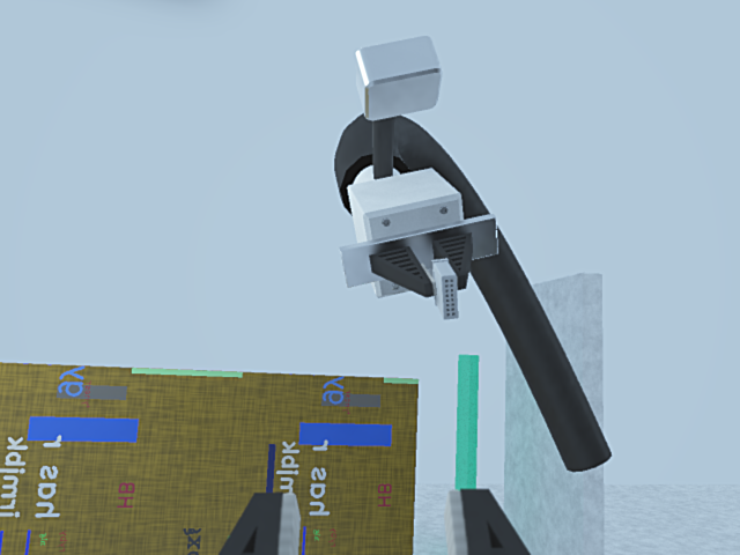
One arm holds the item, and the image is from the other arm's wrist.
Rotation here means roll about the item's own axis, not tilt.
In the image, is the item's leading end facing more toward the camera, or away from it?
Toward

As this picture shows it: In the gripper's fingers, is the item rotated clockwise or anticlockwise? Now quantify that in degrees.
Clockwise, 5°

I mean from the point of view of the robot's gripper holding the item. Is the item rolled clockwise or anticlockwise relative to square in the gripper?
Anticlockwise

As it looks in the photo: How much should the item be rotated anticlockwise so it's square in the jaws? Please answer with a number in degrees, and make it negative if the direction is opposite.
5
